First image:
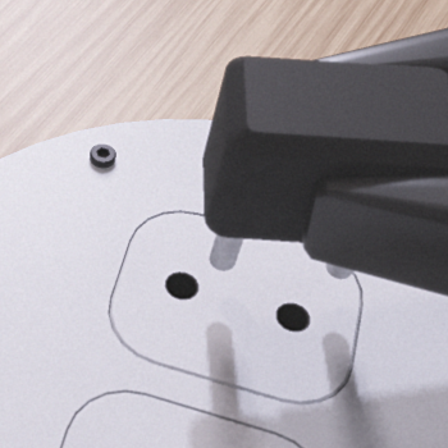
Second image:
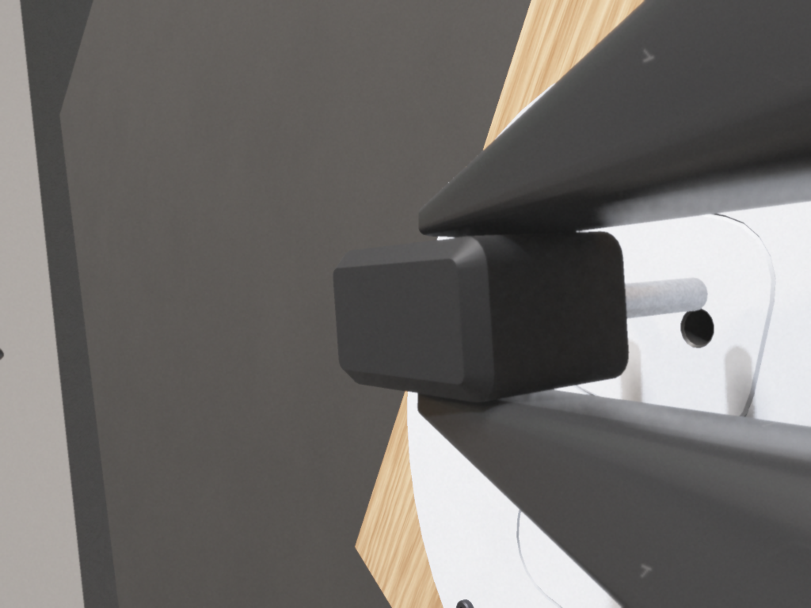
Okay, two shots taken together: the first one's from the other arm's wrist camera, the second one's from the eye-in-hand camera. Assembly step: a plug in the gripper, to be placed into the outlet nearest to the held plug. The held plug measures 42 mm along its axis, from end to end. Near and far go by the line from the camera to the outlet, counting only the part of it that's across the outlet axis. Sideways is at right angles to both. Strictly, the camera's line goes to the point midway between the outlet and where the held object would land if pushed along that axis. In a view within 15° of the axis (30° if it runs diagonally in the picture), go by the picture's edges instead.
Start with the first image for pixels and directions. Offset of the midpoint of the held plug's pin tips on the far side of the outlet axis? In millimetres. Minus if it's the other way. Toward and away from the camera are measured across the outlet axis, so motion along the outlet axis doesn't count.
4
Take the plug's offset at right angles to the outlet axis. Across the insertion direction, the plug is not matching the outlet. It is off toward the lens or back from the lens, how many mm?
Back from the lens, 4 mm.
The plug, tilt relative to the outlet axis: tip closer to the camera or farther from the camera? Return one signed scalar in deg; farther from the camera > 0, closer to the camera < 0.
4
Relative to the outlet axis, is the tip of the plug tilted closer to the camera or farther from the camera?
farther
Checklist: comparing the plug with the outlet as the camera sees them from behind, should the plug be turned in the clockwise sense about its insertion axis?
Yes
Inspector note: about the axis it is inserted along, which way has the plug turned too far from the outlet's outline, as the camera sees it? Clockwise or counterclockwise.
counterclockwise
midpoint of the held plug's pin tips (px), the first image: (280, 265)
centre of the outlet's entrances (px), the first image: (237, 301)
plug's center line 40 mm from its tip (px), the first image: (346, 106)
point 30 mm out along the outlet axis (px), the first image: (276, 188)
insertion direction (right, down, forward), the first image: [-0.03, 0.60, 0.80]
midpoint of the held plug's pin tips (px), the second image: (640, 294)
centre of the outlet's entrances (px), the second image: (646, 311)
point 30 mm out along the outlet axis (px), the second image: (491, 315)
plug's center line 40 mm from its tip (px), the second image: (401, 319)
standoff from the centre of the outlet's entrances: 8 mm
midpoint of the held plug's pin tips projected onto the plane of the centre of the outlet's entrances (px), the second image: (676, 294)
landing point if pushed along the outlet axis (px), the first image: (269, 291)
